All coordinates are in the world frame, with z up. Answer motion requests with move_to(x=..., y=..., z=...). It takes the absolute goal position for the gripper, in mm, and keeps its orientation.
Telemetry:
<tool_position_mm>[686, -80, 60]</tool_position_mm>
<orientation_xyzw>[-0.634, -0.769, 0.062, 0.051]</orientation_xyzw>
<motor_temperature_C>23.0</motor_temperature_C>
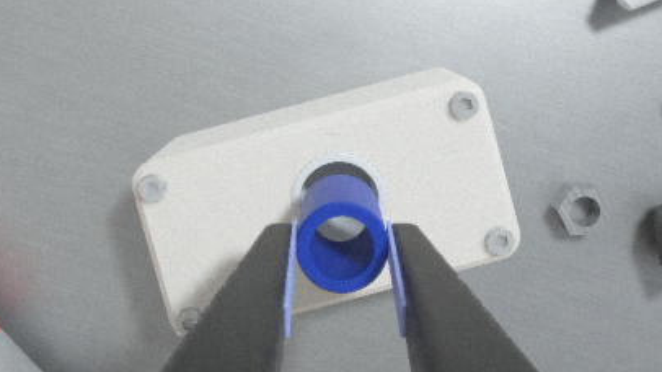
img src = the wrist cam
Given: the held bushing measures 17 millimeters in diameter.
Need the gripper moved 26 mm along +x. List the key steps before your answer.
Now at [686, -80, 60]
Move by [26, 0, 0]
x: 686 + 26 = 712
y: -80 + 0 = -80
z: 60 + 0 = 60
So: move_to(x=712, y=-80, z=60)
